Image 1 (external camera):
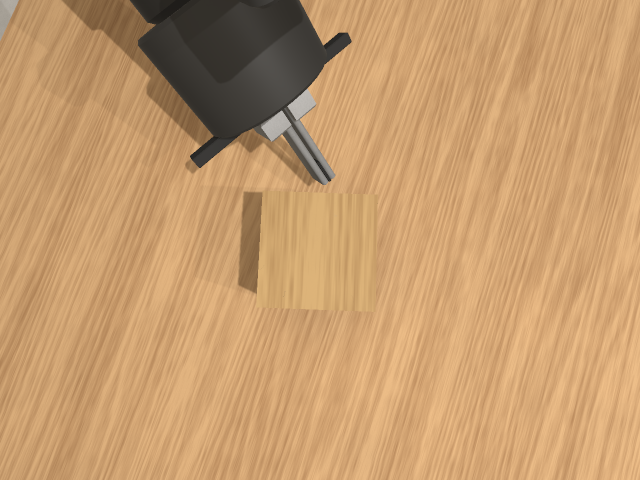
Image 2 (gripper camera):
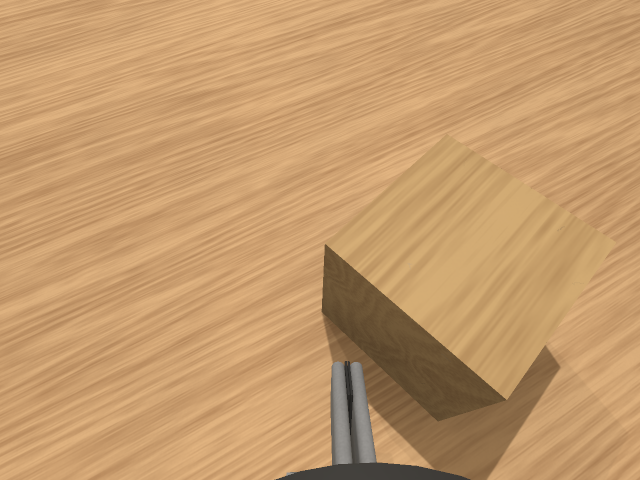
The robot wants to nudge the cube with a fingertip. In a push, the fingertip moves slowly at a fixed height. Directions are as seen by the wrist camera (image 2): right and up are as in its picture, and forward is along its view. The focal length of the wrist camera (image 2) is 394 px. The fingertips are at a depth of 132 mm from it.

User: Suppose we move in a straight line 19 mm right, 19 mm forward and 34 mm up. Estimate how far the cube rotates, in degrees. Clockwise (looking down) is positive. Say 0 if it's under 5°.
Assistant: 26

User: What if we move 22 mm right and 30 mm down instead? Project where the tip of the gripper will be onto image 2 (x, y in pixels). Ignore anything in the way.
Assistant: [411, 474]

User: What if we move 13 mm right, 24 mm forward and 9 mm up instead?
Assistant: [374, 339]
